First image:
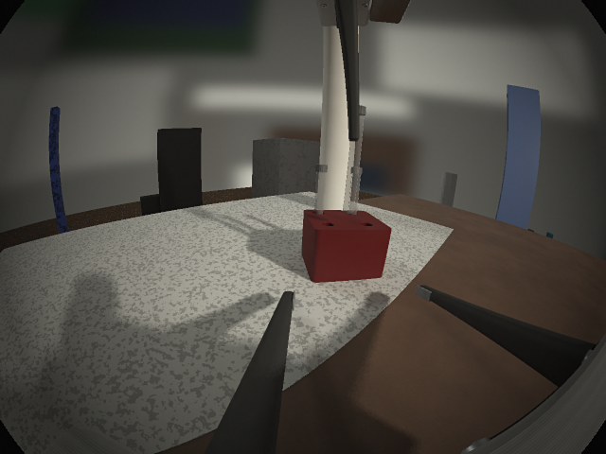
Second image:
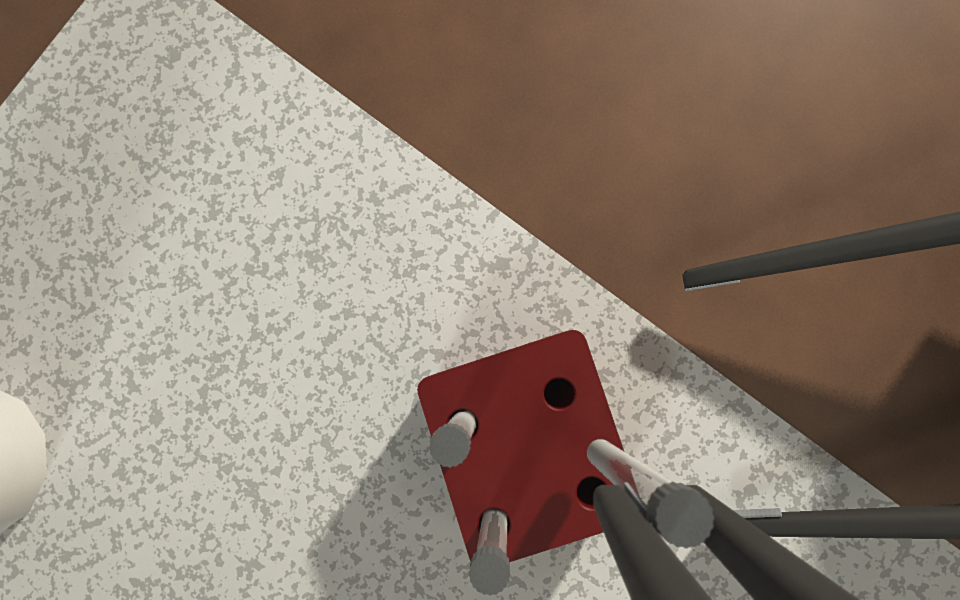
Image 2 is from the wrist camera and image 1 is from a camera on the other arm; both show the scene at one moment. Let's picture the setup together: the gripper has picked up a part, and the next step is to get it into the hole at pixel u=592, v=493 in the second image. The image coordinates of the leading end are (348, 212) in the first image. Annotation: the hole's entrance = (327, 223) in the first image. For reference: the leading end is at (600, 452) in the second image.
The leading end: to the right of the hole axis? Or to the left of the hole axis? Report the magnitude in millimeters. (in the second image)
1.0 mm right

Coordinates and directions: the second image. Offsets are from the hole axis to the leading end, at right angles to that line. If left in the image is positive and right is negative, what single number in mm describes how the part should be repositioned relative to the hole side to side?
+1.0 mm

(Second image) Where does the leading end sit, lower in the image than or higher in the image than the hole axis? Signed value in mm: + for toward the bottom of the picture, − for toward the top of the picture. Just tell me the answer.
-14.4

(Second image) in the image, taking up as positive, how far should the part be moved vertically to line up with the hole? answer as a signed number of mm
-14.4 mm

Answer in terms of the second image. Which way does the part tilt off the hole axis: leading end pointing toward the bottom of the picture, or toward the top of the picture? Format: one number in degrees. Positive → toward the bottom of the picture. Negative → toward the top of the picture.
1

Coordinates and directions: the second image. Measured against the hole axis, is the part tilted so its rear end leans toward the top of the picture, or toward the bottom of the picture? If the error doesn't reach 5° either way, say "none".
none

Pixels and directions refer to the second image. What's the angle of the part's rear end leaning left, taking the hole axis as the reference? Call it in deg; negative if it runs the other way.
-3

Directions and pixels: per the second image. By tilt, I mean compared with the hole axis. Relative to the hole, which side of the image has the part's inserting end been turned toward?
Left
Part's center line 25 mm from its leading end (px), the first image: (352, 179)
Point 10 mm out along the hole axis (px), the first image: (328, 211)
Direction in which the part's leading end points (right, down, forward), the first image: [-0.06, 0.93, 0.37]
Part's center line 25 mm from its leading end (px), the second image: (618, 467)
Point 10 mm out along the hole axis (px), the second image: (596, 501)
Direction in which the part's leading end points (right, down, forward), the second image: [0.00, 0.10, 1.00]
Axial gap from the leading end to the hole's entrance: 11.1 mm
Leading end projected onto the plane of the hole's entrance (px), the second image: (595, 446)
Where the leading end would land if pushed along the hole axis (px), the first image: (346, 226)
